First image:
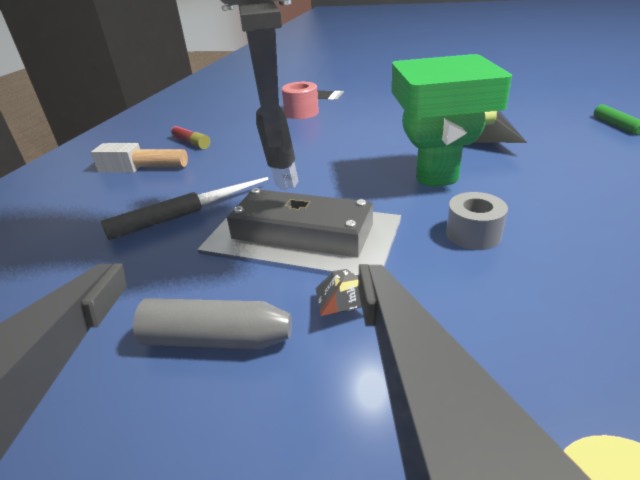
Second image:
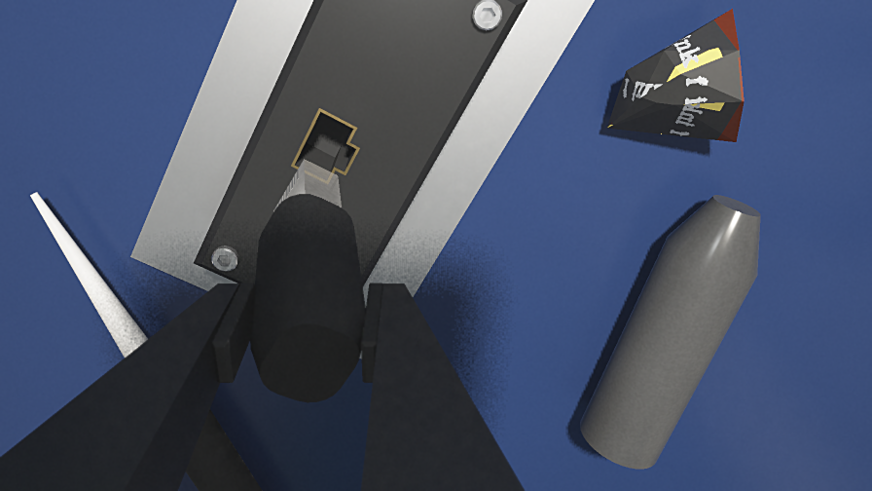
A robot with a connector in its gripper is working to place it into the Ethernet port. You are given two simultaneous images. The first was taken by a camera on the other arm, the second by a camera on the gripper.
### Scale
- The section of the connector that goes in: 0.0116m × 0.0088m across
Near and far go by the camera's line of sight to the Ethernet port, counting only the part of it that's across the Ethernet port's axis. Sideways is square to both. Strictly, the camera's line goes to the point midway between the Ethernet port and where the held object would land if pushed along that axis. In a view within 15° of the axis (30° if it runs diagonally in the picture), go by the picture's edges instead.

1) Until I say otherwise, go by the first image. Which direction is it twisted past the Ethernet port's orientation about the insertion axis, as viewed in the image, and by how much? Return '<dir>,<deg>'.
clockwise,3
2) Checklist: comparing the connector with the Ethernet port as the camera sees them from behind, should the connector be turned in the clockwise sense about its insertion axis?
No
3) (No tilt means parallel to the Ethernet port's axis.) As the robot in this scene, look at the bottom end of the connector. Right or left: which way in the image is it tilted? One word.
right
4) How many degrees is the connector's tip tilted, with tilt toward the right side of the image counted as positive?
6°
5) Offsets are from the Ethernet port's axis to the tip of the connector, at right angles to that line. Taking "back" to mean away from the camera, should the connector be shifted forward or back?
forward
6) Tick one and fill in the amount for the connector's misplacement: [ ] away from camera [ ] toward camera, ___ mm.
Away from camera, 1.7 mm
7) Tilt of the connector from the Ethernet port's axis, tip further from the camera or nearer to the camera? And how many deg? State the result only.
9 degrees further
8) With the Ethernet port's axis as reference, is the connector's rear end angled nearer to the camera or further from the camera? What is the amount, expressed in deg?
9 degrees nearer
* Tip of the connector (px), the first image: [287, 183]
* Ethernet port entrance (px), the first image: [297, 203]
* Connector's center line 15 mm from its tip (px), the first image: [281, 161]
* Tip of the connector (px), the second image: [305, 193]
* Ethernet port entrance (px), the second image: [323, 147]
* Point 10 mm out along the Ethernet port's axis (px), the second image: [316, 163]
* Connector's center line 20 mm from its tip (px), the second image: [307, 252]
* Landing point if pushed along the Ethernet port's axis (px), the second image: [314, 170]
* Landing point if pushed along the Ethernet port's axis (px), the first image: [289, 203]
